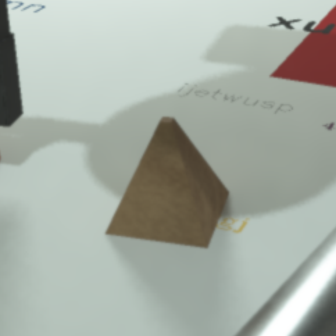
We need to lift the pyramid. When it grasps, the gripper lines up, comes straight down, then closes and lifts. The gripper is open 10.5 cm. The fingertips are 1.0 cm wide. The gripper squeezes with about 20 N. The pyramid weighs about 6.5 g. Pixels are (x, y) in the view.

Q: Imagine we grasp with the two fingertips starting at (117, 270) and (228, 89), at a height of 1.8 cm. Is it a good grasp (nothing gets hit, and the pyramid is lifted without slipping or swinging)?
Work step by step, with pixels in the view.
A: Way in: clear.
The fingers overlap it by 1.3 cm from their tips.
Width at the pads: 1.4 cm
Once gripped, the pads press on it about 25° from head-on.
Weight: about 6.5 g
Center of mass: (168, 187), 0.4 cm horizontally from the middle of where it's gripped
The pads can hold that.
Answer: Yes.
